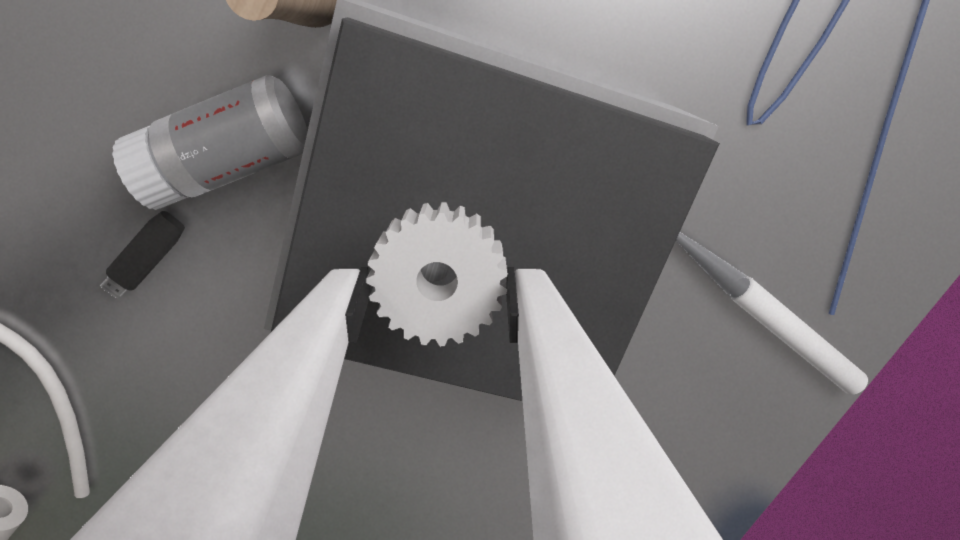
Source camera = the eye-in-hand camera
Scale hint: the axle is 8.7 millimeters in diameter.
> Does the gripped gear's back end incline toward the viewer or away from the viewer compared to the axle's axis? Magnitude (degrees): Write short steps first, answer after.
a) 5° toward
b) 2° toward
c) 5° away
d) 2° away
Leading end at (439, 267)
10 mm back along its center line: (437, 280)
If it were straight, that would be at (440, 283)
The difference has a component of 2.9 px toward the viewer
At about 3.85 px/mm, that's 2.9 / 3.85 = 0.8 mm
Its back end leans asin(0.8 / 10) = 5° that way, so its leading end points away from the viewer
=> a

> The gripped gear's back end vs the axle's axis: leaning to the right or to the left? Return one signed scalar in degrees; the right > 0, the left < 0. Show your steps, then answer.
Leading end at (439, 267)
10 mm back along its center line: (437, 280)
If it were straight, that would be at (440, 283)
The difference has a component of 2.8 px to the left
At about 4.21 px/mm, that's 2.8 / 4.21 = 0.7 mm
Its back end leans asin(0.7 / 10) = 4° that way, so its leading end points to the right
=> -4

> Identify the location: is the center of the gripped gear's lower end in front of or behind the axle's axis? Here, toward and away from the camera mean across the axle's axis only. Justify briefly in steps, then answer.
Leading end at (439, 267), axle at (433, 265)
Gap along the axis ≈ 2.9 mm
Pushed straight on, it lands at (439, 263)
Its miss has a component of 2.9 px toward the viewer
Scale that way ≈ 3.61 px/mm
Offset = 2.9 / 3.61 = 0.8 mm
=> In front
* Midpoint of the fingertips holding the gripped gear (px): (438, 280)
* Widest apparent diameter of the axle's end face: 34 px
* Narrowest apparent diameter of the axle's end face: 31 px
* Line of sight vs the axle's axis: 22°
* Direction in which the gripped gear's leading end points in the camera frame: [0.00, -0.31, 0.95]
